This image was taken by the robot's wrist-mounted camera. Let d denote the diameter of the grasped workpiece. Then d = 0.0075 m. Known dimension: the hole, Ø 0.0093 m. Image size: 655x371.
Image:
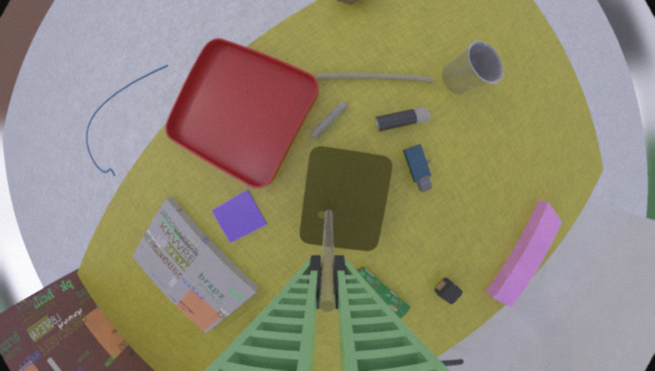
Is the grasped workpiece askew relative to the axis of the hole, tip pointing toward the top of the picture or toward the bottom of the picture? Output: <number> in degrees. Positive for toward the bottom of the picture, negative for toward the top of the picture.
-2
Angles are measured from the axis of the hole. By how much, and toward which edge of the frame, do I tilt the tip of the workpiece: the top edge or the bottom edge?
2° toward the bottom edge
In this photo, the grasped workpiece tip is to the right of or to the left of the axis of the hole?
Right
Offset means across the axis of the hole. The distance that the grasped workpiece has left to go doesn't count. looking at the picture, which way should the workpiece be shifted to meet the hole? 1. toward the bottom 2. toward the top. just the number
1
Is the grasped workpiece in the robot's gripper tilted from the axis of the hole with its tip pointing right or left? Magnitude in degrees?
Right, 1 degree
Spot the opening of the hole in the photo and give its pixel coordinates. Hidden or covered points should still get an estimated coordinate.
x=321, y=215
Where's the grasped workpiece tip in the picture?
x=328, y=213
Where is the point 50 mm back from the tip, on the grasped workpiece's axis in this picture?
x=328, y=230
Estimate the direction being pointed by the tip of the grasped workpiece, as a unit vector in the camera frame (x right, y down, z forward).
[0.01, -0.16, 0.99]
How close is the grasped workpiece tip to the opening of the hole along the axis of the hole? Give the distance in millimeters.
Hard to tell at this size: probably 6 to 31 mm. A closer look would help.
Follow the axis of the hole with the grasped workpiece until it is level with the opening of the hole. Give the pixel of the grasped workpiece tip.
x=328, y=210
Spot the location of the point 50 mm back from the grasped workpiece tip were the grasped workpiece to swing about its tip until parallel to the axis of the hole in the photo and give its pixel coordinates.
x=328, y=228
